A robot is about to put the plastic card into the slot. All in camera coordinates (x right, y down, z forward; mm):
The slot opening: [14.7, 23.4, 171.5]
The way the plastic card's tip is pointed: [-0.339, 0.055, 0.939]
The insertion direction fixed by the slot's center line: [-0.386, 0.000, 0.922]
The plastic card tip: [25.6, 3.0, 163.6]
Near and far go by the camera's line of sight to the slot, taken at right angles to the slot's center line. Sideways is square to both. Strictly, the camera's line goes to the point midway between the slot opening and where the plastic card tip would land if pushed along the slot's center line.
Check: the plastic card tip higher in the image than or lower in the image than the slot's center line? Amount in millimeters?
higher, 21.3 mm
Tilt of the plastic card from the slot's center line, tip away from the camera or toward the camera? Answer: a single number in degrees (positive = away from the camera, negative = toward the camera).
+3
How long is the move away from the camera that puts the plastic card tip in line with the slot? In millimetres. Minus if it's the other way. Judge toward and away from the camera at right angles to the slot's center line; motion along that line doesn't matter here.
-3.7
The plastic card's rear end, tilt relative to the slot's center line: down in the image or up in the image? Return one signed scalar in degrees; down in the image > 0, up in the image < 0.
-3
